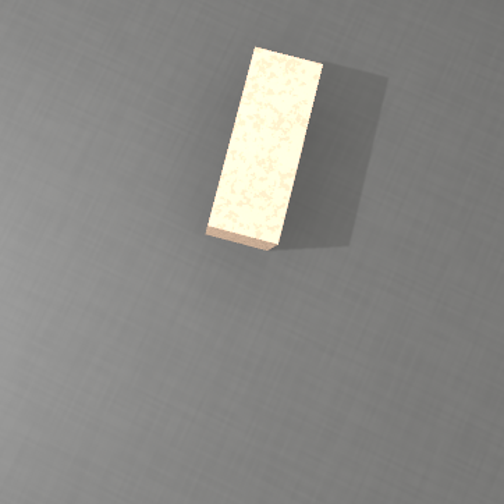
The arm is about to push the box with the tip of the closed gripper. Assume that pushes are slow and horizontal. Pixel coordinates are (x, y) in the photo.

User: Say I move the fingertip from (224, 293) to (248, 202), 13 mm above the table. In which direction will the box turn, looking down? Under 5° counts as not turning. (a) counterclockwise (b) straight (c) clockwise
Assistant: b
